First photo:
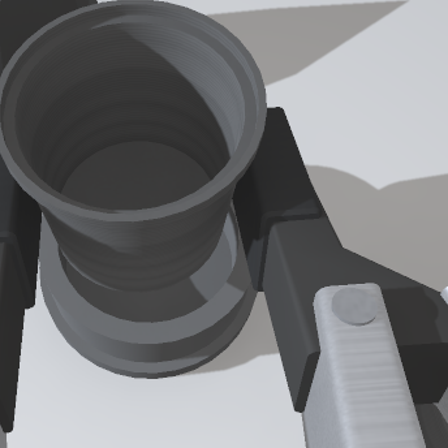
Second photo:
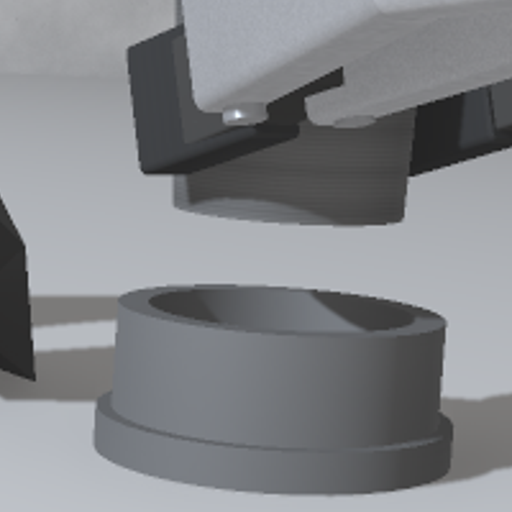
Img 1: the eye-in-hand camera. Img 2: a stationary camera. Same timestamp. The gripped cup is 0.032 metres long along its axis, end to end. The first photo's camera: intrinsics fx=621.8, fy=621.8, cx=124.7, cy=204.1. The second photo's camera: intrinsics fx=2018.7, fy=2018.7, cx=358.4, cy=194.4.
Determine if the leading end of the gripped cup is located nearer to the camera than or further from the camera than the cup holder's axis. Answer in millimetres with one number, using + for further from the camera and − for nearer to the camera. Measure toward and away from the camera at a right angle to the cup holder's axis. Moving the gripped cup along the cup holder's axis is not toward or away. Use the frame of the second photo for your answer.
-2.1
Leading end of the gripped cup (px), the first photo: [137, 211]
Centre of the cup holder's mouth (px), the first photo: [147, 234]
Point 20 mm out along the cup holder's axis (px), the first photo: [144, 183]
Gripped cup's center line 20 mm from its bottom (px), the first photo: [132, 148]
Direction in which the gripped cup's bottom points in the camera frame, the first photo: [0.06, 0.47, 0.88]
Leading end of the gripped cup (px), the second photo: [288, 211]
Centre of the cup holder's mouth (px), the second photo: [282, 309]
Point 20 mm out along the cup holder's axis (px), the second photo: [293, 156]
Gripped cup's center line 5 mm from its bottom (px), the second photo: [290, 172]
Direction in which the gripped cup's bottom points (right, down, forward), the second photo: [-0.07, 0.99, 0.09]
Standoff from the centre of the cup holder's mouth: 13.0 mm
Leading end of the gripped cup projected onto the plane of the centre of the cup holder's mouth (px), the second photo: [280, 311]
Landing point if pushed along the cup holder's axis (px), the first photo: [140, 242]

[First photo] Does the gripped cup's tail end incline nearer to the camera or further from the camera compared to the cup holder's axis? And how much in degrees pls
0.0°

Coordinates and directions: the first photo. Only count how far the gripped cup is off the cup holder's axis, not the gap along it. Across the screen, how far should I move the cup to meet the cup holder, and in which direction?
1.5 mm to the right
